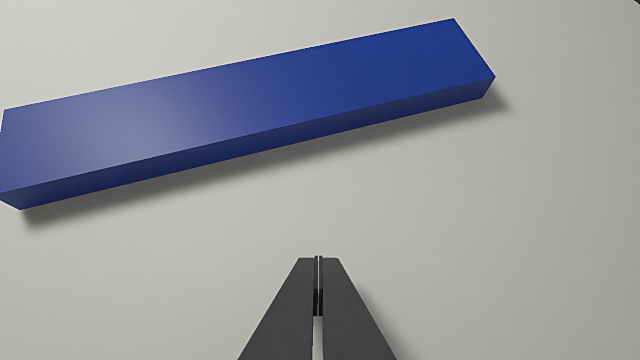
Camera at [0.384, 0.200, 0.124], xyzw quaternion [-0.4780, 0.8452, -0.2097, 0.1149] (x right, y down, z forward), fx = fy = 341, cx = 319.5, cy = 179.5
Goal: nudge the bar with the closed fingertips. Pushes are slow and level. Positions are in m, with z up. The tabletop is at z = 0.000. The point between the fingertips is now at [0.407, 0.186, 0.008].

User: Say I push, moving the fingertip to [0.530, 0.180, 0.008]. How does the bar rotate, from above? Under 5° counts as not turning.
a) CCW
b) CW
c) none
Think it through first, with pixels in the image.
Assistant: The push goes from [318, 268] to [198, 44].
In the image, it goes mostly up.
The center of mass is at [261, 103].
The push's line passes left of the center of mass.
Pushing up, left of the center of mass, turns it clockwise.
Answer: b

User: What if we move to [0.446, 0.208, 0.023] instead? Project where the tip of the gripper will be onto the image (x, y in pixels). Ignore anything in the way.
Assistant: [199, 191]
